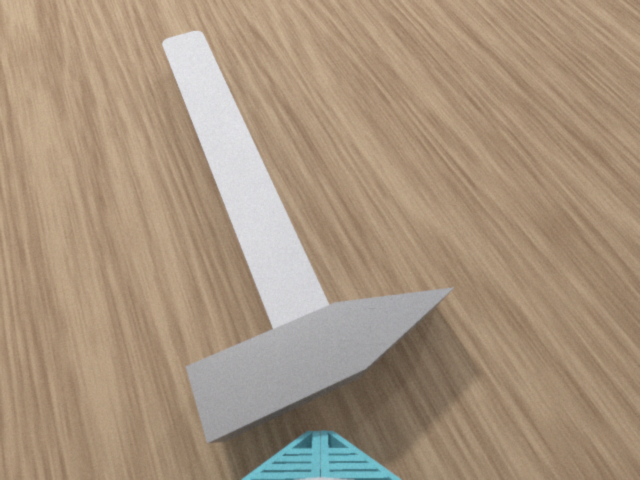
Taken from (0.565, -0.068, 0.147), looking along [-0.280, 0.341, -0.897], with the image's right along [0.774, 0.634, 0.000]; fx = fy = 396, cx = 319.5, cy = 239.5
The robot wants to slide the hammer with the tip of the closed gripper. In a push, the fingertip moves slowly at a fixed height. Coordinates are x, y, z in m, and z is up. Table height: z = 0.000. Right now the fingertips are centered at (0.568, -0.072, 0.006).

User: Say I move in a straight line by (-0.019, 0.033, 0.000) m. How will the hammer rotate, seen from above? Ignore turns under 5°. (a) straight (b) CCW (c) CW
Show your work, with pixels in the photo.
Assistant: The push goes from (320, 453) to (338, 334).
In the photo, it goes mostly up.
The center of mass is at (298, 333).
The push's line passes right of the center of mass.
Pushing up, right of the center of mass, turns it counterclockwise.
Answer: b

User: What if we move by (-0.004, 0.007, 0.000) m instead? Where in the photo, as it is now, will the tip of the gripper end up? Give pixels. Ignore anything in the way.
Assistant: (324, 424)
